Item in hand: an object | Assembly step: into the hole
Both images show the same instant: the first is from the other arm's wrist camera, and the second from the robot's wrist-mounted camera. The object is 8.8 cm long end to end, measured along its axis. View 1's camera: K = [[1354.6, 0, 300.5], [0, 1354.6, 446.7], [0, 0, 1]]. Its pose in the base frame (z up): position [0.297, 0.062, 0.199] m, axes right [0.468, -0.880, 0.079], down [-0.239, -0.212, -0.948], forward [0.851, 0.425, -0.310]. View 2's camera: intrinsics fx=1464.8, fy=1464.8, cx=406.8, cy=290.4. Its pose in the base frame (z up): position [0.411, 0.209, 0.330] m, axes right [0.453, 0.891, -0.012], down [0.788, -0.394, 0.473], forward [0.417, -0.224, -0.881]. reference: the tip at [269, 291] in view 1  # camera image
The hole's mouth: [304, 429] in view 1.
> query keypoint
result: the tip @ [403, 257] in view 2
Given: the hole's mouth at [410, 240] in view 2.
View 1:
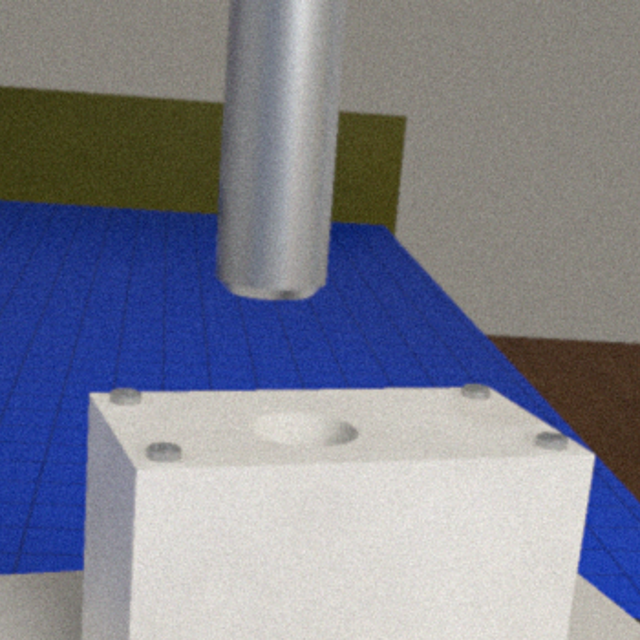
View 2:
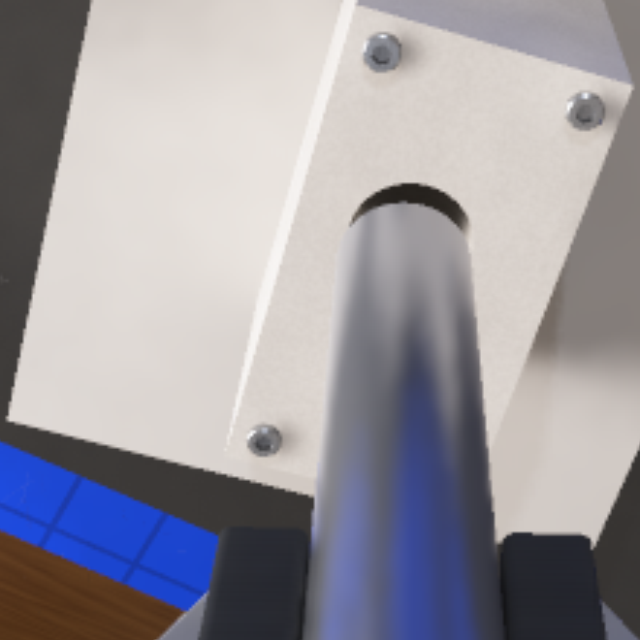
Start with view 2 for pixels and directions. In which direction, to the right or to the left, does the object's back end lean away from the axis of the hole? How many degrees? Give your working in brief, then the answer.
Tip at [403, 257]
50 mm back along its center line: [403, 473]
If it were straight, that would be at [397, 474]
The difference has a component of 6.5 px to the right
At about 9.57 px/mm, that's 6.5 / 9.57 = 0.7 mm
Its back end leans asin(0.7 / 50) = 1° that way, so its tip points to the left
So: Right, 1 deg

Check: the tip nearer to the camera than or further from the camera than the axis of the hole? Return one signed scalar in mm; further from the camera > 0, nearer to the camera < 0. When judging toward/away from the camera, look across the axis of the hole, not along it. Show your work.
View 2: tip at [403, 257], hole at [410, 240]
View 1: tip at [269, 291], hole at [304, 429]
Let g be the gap along the axis, d the offset away from view 2's camera, and s the offset to the right in view 2
s ≈ -0.9 mm
In view 2 it looks 2.3 mm out along the axis: 0.44 g + 0.9 d = 2.3
In view 1 it looks 22.0 mm out along the axis: 0.95 g + 0.17 d + 0.24 s = 22.0
Solving: g = 25.1 mm, d = -9.7 mm
So: -9.7

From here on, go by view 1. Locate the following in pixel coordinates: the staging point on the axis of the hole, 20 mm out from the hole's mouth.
[313, 316]

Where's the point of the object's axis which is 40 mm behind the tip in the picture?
[285, 36]

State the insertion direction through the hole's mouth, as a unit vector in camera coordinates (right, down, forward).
[-0.08, 0.95, 0.31]

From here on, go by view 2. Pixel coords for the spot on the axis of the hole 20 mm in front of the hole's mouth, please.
[408, 303]

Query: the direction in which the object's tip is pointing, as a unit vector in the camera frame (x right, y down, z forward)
[0.00, -0.47, 0.88]

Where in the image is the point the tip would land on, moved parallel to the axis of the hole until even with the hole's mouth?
[405, 181]

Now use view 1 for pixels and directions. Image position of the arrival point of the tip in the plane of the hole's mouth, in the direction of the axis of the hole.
[259, 436]

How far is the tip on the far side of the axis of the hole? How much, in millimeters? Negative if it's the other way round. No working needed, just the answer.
-6.3

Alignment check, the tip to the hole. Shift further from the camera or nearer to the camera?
Further
